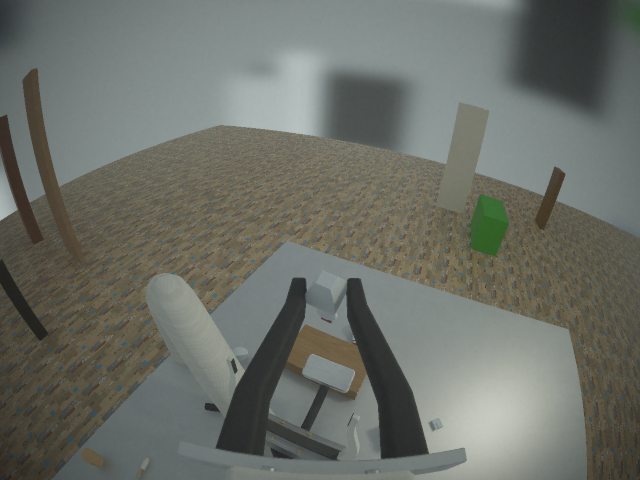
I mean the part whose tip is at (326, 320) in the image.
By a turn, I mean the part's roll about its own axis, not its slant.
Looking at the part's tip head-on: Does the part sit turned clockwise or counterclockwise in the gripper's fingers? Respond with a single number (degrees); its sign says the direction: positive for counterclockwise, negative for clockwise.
25
